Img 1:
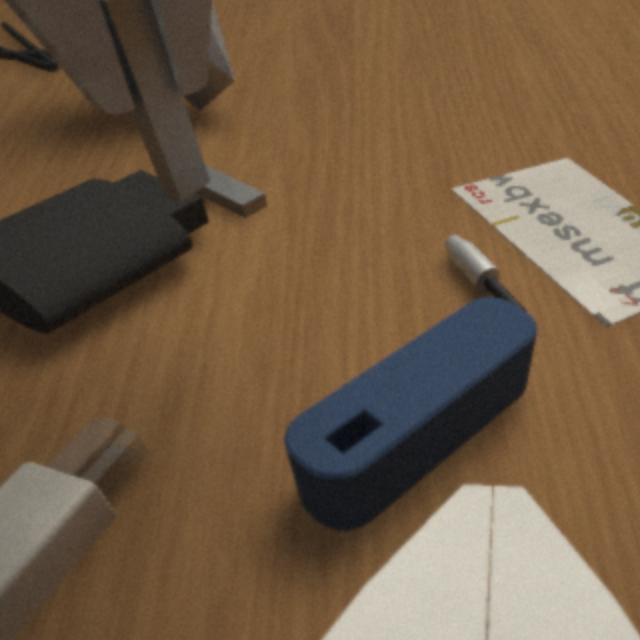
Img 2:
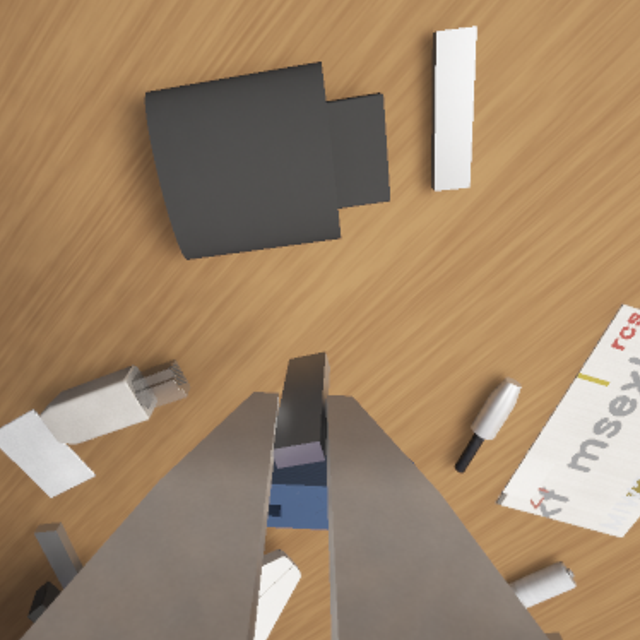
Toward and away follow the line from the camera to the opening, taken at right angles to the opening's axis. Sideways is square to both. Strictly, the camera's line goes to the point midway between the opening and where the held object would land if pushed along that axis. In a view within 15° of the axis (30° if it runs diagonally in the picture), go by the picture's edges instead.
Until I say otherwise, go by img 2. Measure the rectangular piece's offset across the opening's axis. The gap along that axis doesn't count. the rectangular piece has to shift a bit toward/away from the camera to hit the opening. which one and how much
away, 69 mm

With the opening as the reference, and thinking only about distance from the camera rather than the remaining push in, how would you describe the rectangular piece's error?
Closer to the camera than the target

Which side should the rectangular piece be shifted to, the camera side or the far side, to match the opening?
The far side, 69 mm.

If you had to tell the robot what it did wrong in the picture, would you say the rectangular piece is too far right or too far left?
I'd say it's too far right.

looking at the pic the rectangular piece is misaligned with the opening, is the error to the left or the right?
to the right

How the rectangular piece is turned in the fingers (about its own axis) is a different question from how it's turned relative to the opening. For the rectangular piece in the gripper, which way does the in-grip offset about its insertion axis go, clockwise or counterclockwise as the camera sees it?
counterclockwise

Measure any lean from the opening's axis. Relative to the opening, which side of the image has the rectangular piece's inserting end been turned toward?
Right

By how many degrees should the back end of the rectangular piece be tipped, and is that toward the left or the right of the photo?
3°, toward the right.

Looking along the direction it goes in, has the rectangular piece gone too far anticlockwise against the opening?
Yes

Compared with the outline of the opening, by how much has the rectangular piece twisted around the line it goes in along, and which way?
Anticlockwise, 17°.
